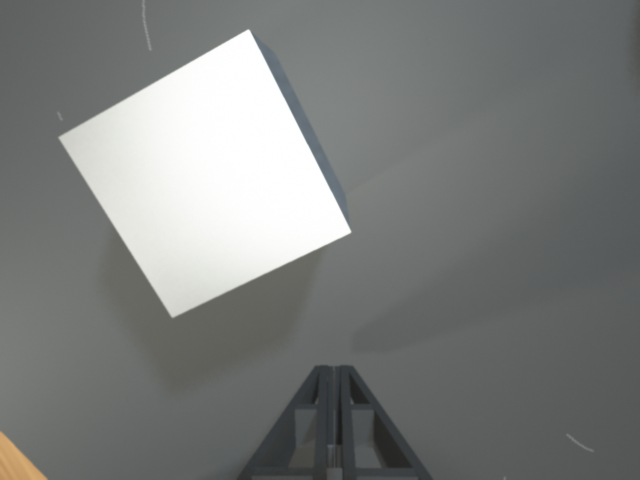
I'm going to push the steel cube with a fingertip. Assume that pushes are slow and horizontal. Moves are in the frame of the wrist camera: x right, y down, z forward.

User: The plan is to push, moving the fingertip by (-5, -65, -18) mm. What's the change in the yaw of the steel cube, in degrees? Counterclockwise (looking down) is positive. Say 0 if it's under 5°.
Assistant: 43

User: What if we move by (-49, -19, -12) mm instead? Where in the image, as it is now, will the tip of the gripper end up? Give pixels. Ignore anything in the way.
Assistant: (138, 311)

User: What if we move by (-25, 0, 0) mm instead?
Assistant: (243, 374)
